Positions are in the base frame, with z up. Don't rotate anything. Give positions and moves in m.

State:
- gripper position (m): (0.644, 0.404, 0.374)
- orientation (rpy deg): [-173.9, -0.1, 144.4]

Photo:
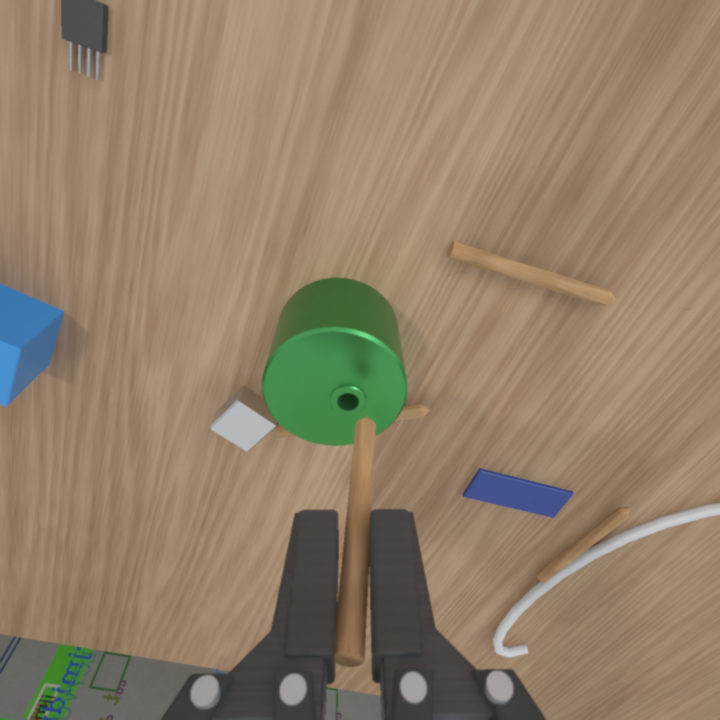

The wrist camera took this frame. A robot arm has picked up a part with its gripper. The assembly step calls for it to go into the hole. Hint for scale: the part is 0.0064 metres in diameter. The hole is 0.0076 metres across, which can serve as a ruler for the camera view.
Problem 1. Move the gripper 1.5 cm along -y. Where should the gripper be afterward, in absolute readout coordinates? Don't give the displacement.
(0.644, 0.389, 0.374)

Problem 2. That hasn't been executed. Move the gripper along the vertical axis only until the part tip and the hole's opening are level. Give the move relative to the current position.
(0.000, 0.000, -0.010)
